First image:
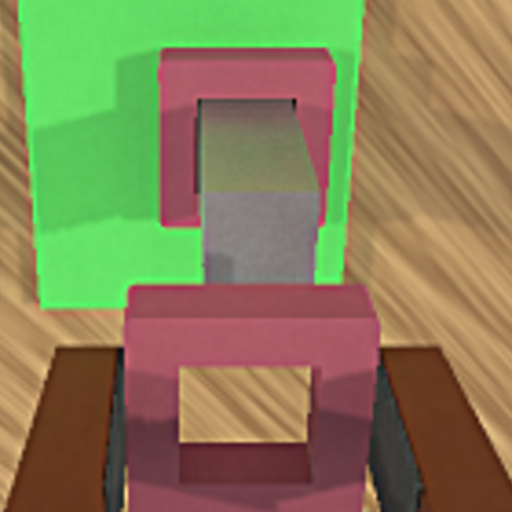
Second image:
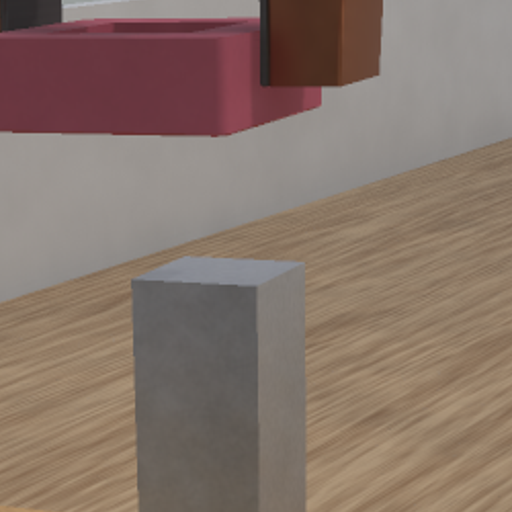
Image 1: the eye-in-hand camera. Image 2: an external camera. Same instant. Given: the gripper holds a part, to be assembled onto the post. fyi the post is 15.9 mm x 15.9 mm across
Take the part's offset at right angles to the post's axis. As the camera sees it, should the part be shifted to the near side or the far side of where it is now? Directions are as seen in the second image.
the far side

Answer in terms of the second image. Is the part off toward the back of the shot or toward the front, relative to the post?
Toward the front

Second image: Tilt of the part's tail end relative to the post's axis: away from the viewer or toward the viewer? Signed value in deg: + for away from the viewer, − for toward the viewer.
0.0
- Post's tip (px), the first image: (260, 245)
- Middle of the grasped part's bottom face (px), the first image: (244, 387)
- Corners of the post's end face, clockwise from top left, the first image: (204, 191), (320, 191), (313, 297), (203, 297)
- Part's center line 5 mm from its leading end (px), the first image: (246, 407)
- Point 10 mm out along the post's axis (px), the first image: (265, 274)
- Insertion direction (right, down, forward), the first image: [0.00, -0.51, 0.86]
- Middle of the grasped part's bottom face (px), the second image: (152, 118)
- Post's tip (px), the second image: (219, 270)
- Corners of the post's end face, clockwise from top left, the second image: (131, 279), (185, 256), (305, 262), (257, 286)
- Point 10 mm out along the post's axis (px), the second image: (218, 186)
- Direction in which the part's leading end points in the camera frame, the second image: [0.03, 0.95, 0.30]
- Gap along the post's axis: 19.2 mm
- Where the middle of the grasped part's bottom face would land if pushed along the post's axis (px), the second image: (156, 287)
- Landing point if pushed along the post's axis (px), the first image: (238, 322)

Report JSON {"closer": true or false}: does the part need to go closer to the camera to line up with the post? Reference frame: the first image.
{"closer": true}

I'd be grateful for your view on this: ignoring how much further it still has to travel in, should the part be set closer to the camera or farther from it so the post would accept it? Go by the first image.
closer
